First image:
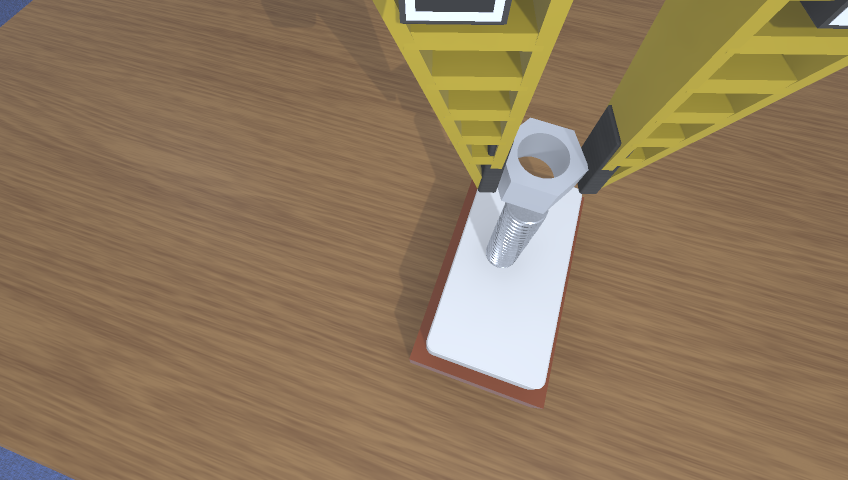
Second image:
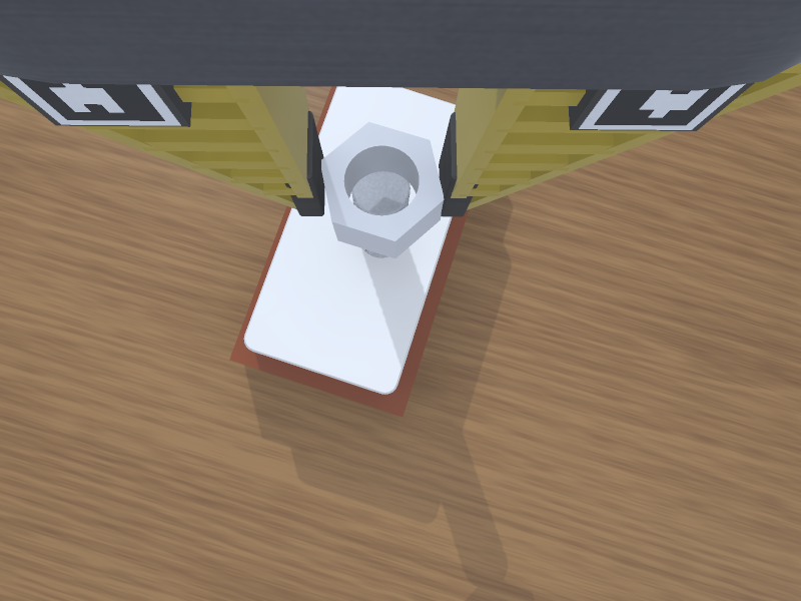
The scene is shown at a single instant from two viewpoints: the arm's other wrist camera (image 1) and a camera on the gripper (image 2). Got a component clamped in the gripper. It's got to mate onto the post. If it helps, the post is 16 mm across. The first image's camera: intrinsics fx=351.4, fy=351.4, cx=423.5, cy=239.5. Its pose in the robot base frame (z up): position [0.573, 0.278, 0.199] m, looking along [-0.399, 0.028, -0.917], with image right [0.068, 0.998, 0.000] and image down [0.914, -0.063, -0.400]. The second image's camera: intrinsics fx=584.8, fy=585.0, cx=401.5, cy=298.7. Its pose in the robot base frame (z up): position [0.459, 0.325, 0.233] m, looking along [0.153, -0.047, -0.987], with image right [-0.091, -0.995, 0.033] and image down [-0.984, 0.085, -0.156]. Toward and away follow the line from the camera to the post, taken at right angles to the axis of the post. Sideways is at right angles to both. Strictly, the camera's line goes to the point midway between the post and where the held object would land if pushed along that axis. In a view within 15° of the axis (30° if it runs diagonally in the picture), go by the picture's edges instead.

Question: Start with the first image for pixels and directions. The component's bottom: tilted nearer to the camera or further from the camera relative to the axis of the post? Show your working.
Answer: Bottom at (530, 176)
10 mm back along its center line: (539, 161)
If it were straight, that would be at (538, 159)
The difference has a component of 1.1 px nearer to the camera
At about 2.47 px/mm, that's 1.1 / 2.47 = 0.4 mm
Its top leans asin(0.4 / 10) = 2° that way, so its bottom points further from the camera
Answer: further
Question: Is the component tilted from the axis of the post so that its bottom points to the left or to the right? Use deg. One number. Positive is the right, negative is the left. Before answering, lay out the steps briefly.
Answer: Bottom at (530, 176)
10 mm back along its center line: (539, 161)
If it were straight, that would be at (538, 159)
The difference has a component of 1.7 px to the right
At about 3.1 px/mm, that's 1.7 / 3.1 = 0.5 mm
Its top leans asin(0.5 / 10) = 3° that way, so its bottom points to the left
Answer: -3
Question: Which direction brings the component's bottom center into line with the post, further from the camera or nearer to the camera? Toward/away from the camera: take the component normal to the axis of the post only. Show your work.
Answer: The first image: bottom at (530, 176), post at (528, 205)
The second image: bottom at (383, 203), post at (380, 187)
Let g be the gap along the axis, d the offset away from the first image's camera, and s the offset to the right in the first image
s ≈ -3.8 mm
In the first image it looks 9.1 mm out along the axis: 0.55 g + 0.84 d + 0.02 s = 9.1
In the second image it looks -3.8 mm out along the axis: 0.34 g - 0.82 d + 0.46 s = -3.8
Solving: g = 7.9 mm, d = 5.8 mm
Answer: nearer
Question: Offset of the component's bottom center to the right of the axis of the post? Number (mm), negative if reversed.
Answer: -3.8
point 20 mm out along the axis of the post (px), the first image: (545, 174)
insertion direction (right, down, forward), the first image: [0.00, 0.40, 0.92]
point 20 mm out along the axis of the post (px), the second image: (380, 157)
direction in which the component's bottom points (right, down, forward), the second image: [-0.01, 0.22, 0.98]
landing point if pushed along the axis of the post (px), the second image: (383, 212)
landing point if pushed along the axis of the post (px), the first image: (524, 188)
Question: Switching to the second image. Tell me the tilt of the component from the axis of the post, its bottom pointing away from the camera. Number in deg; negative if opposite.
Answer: -4
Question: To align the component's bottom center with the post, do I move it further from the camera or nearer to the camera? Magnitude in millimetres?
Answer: further, 6.9 mm
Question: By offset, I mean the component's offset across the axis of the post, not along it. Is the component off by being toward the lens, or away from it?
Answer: Toward the lens, 6.9 mm.
